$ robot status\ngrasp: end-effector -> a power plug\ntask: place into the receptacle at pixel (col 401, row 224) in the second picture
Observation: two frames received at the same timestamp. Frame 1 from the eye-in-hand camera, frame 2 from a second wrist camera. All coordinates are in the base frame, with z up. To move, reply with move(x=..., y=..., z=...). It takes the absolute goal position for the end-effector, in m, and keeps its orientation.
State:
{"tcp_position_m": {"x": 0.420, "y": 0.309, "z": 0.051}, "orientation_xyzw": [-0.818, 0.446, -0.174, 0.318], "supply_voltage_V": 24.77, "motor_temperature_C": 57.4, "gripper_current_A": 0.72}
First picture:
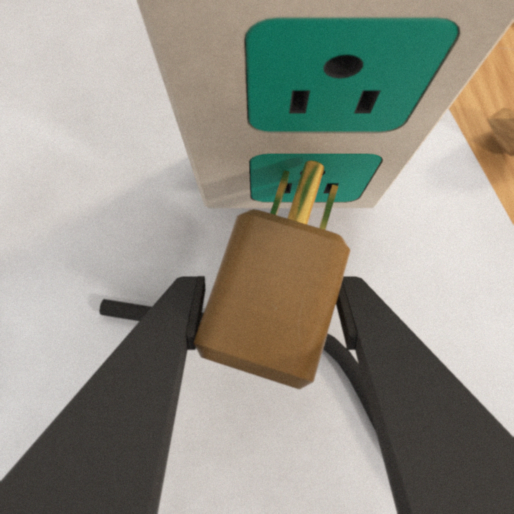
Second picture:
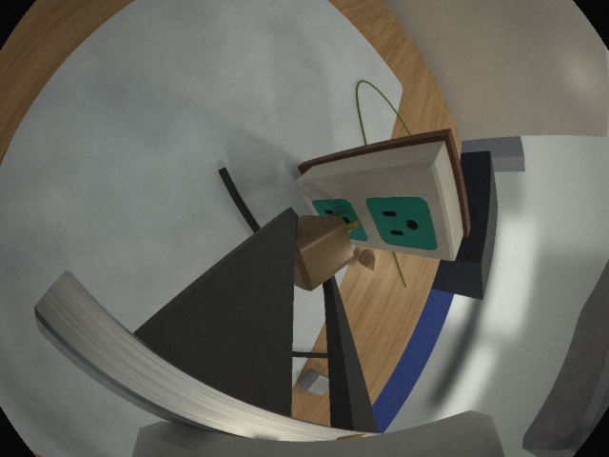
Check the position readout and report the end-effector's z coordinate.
0.051 m
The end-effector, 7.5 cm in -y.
move(x=0.420, y=0.234, z=0.051)
